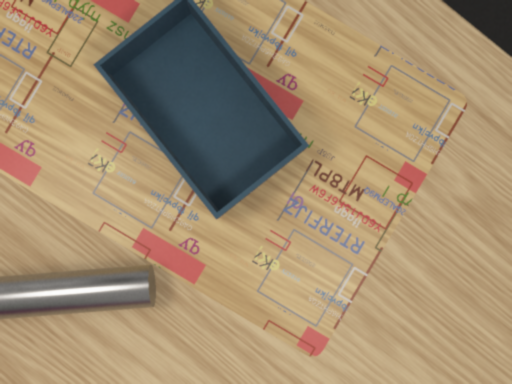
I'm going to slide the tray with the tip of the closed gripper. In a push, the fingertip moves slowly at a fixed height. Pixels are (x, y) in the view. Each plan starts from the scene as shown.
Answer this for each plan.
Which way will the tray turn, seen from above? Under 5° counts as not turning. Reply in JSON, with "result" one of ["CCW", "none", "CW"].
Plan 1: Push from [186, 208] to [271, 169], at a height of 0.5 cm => {"result": "CCW"}
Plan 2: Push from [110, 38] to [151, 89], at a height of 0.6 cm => {"result": "CCW"}
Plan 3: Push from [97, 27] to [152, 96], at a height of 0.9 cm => {"result": "CCW"}
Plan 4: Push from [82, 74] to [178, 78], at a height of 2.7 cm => {"result": "CW"}
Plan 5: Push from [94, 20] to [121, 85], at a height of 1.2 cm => {"result": "CCW"}
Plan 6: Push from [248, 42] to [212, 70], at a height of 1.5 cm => {"result": "CCW"}
